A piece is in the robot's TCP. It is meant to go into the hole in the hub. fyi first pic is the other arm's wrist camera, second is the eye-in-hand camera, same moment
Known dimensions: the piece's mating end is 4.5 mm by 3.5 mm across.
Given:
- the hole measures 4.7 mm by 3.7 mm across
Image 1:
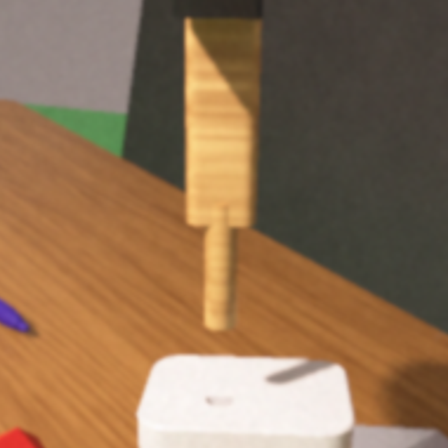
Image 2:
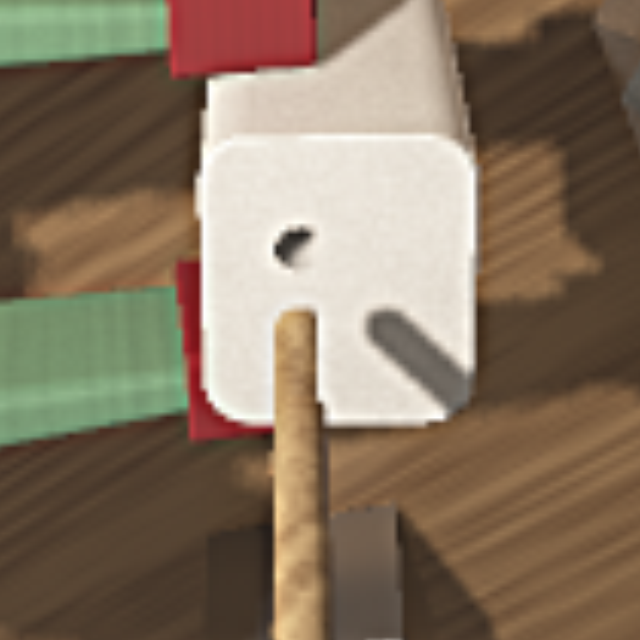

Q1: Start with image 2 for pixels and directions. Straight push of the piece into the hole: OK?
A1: Yes. It's lined up and straight, so slide it straight in.
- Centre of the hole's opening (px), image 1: (220, 399)
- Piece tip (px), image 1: (220, 325)
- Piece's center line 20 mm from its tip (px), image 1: (222, 182)
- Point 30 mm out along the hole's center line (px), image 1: (222, 196)
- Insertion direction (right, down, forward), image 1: [-0.02, 0.89, 0.45]
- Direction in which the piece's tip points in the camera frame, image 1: [-0.02, 0.89, 0.45]
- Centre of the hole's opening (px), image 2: (300, 249)
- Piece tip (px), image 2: (300, 327)
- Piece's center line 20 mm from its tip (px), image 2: (301, 492)
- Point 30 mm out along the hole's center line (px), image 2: (301, 475)
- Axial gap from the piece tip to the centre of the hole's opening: 11.9 mm
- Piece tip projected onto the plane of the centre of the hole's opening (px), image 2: (300, 249)
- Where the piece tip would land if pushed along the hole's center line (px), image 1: (220, 399)
